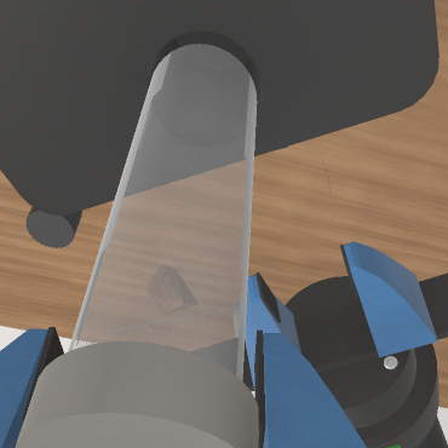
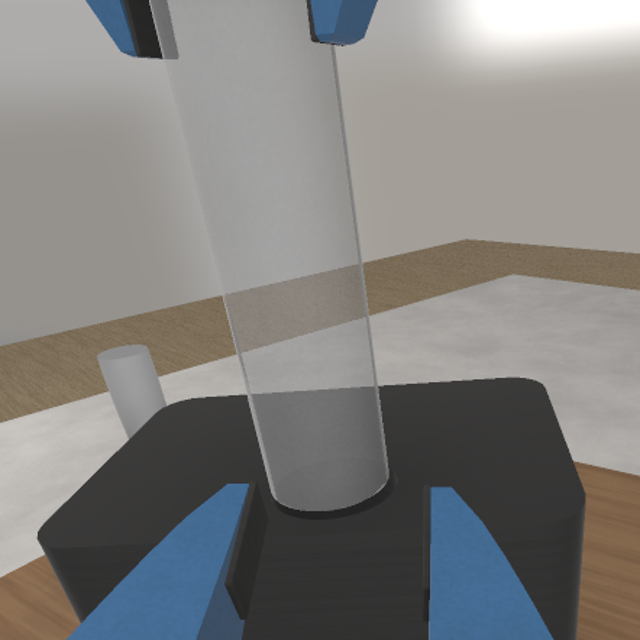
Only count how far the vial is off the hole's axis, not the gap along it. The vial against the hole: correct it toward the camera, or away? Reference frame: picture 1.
toward the camera
